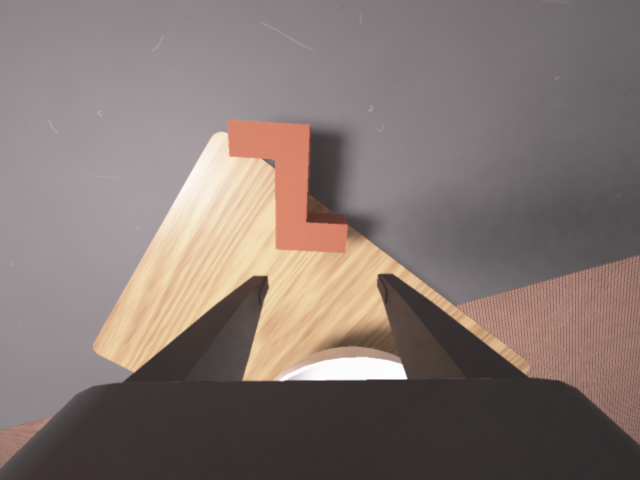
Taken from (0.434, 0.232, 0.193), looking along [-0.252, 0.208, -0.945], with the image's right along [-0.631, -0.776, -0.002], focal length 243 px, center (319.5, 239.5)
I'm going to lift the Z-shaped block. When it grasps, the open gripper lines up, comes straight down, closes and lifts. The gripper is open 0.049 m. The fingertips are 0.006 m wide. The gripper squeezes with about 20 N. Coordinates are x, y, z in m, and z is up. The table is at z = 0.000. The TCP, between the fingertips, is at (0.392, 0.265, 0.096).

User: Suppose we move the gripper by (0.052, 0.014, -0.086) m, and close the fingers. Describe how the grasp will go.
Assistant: A finger hits the Z-shaped block on the way in.

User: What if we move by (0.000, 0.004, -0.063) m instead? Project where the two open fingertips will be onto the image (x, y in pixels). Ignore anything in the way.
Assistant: (282, 241) and (352, 240)

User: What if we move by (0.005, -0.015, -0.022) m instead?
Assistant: (290, 238) and (385, 236)

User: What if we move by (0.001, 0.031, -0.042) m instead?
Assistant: (245, 276) and (322, 275)

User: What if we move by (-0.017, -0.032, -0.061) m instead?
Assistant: (337, 228) and (409, 227)
